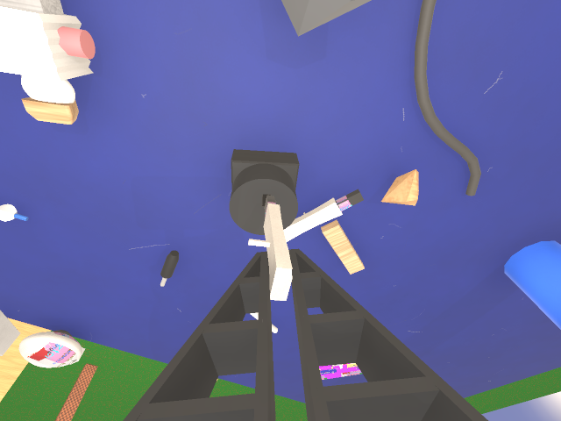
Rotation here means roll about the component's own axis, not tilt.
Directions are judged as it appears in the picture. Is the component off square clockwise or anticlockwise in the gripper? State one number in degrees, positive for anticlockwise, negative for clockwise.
-15
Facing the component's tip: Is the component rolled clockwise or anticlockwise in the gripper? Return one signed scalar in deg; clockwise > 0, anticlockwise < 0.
-15
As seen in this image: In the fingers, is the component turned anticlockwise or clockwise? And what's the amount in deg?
15° clockwise
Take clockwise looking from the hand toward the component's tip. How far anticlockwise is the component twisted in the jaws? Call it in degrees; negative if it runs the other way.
-15
